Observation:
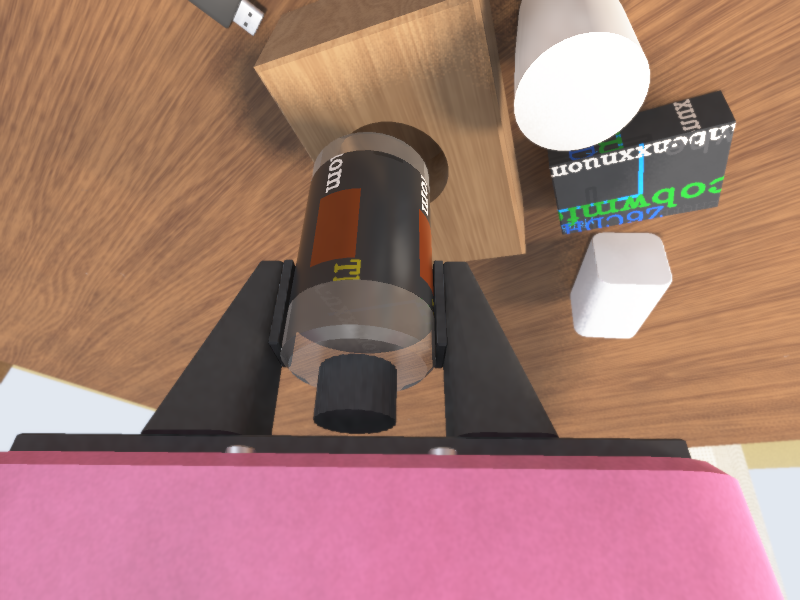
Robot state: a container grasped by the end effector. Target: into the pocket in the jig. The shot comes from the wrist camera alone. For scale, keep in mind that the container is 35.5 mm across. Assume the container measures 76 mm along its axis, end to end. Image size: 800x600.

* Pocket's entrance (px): (392, 171)
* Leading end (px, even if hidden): (371, 177)
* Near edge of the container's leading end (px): (378, 134)
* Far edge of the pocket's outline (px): (384, 209)
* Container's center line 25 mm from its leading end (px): (367, 239)
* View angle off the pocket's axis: 41.4°
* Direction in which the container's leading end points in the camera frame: [0.01, -0.84, 0.54]

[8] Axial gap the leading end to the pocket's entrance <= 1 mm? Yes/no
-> No
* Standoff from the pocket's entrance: 9.0 mm
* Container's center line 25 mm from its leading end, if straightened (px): (358, 239)
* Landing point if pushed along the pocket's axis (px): (375, 158)

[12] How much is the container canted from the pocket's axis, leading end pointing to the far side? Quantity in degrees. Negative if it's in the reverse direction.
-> 1.4

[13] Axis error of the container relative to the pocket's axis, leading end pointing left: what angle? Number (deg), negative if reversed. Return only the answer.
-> 5.8

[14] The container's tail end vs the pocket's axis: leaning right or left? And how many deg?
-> 5.8° right

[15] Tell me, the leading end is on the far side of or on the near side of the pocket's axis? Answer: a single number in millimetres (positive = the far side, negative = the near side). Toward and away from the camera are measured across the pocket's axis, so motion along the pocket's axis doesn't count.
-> -3.6

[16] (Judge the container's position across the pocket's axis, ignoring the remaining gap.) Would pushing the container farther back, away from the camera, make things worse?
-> No

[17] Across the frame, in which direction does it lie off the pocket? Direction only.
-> left
